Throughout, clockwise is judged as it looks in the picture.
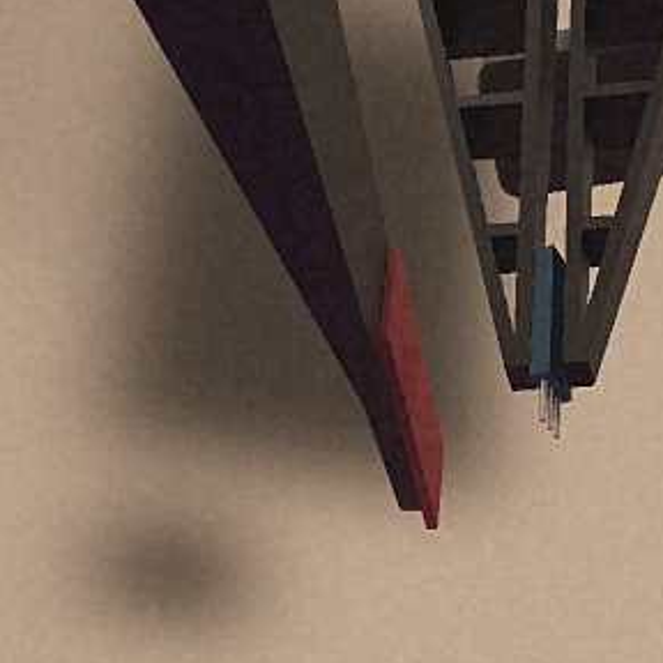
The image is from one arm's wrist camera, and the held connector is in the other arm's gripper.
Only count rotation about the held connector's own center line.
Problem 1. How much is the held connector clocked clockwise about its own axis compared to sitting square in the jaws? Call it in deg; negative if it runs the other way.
-16
